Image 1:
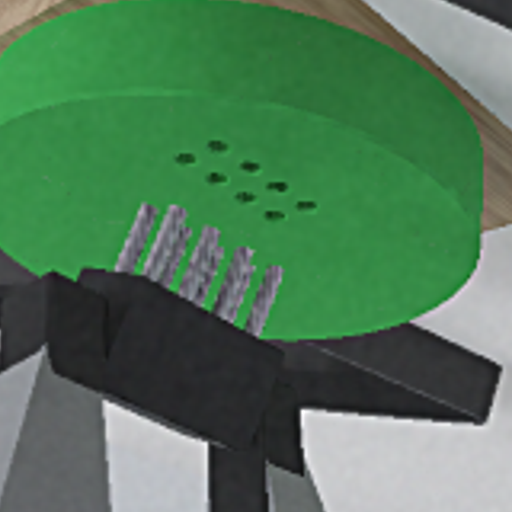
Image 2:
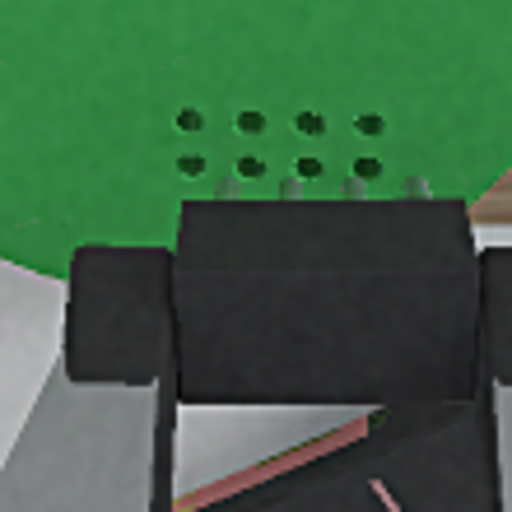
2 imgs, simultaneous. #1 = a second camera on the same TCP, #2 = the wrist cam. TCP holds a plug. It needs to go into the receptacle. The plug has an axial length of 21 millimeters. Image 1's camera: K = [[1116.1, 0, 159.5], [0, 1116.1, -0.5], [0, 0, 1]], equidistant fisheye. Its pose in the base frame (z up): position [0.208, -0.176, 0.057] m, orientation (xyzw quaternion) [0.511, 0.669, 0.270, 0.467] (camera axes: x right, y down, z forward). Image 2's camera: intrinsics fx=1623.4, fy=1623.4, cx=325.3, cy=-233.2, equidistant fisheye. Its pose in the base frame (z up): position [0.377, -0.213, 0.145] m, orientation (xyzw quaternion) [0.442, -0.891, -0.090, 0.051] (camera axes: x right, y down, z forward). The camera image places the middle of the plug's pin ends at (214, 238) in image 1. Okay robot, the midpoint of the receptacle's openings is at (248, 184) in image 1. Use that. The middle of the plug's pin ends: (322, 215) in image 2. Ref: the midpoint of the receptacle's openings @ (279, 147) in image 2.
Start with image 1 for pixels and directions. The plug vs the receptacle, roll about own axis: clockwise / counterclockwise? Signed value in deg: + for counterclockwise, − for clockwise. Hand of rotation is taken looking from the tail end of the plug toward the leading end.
1

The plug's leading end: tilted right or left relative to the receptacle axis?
right

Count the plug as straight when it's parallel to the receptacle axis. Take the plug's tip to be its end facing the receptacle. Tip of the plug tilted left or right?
Right

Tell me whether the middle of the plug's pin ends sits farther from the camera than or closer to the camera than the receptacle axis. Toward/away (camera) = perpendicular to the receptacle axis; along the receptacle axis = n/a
closer

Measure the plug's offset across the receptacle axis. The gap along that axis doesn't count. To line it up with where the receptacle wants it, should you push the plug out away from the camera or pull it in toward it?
Push out

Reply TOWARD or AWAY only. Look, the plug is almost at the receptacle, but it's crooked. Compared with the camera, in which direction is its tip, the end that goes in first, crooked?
TOWARD

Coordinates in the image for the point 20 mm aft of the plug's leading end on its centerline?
(145, 407)

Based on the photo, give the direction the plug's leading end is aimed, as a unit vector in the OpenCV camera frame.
[0.37, -0.84, 0.40]

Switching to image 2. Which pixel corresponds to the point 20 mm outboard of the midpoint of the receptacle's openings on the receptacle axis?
(274, 314)

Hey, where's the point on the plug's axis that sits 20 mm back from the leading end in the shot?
(326, 336)

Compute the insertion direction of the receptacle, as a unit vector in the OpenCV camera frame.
[-0.01, -0.45, 0.89]

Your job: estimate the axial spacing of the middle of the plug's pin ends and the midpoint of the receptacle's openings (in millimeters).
9 mm

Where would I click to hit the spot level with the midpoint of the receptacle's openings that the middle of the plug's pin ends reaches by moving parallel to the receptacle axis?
(321, 147)

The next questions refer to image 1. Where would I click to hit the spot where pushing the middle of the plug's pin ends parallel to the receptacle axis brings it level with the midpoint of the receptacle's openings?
(226, 170)
